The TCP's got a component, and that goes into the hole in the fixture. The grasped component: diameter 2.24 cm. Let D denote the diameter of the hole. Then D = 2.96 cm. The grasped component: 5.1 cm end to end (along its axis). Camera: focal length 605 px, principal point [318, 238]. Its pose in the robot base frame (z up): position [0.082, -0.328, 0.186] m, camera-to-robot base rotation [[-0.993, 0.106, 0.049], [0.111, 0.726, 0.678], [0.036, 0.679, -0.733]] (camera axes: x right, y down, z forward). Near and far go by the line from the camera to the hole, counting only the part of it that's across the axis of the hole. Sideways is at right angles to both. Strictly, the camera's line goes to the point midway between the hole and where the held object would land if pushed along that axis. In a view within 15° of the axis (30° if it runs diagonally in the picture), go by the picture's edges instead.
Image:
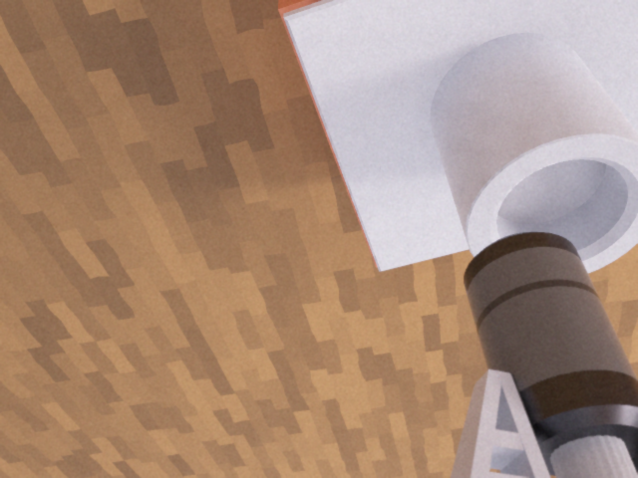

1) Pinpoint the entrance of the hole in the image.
[564, 217]
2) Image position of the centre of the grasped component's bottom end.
[517, 263]
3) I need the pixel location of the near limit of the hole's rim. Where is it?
[546, 173]
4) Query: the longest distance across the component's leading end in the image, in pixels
96
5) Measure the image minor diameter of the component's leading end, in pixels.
56
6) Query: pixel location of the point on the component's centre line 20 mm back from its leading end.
[548, 348]
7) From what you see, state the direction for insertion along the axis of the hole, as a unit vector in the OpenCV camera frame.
[-0.04, -0.68, 0.73]
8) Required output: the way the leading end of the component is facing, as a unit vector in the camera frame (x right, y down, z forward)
[-0.05, -0.72, 0.69]
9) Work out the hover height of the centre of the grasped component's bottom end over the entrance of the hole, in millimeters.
18.4
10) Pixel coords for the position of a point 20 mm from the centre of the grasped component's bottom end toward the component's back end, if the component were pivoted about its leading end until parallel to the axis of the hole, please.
[548, 344]
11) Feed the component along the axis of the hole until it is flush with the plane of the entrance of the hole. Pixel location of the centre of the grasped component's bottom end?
[494, 205]
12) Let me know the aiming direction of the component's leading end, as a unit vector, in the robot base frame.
[0.01, -0.06, -1.00]
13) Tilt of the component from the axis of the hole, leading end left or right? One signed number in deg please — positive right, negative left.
1
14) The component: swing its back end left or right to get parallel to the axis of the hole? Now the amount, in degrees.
1° right
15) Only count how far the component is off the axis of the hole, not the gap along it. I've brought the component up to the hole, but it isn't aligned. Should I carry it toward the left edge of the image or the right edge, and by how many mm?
The right edge, 12.5 mm
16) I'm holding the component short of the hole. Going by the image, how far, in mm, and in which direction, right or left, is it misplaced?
12.5 mm, left
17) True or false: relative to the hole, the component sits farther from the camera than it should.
False
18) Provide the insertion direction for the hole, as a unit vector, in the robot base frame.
[0.00, 0.00, -1.00]
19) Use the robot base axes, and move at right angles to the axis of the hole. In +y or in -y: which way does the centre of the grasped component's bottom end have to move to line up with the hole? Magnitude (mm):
6.0 mm +y
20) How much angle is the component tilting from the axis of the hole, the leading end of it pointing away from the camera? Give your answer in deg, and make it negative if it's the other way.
-3
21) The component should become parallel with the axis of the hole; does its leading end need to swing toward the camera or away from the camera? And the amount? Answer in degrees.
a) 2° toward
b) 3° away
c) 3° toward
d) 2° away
b
